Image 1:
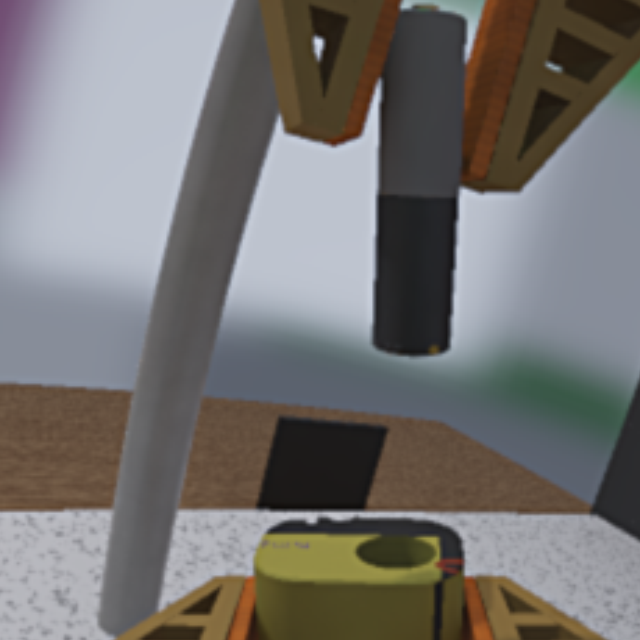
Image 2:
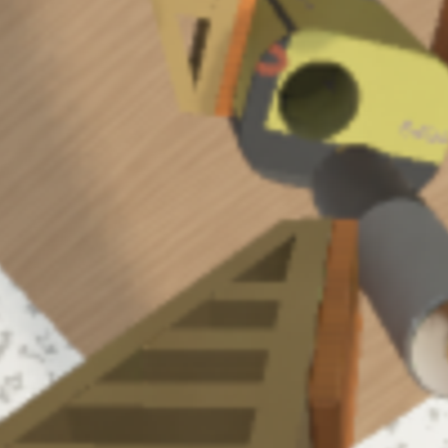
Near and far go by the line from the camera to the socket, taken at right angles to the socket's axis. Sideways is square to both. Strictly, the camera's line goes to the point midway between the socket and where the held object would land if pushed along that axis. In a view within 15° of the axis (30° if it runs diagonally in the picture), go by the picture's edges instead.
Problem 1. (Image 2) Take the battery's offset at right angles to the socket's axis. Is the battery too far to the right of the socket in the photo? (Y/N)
N
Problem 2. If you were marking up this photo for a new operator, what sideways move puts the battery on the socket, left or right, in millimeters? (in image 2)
Right, 1.7 mm
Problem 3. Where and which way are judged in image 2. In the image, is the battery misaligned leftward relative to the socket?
Yes
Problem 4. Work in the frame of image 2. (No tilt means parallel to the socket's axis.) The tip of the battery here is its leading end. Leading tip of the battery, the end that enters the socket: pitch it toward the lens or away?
Toward the lens
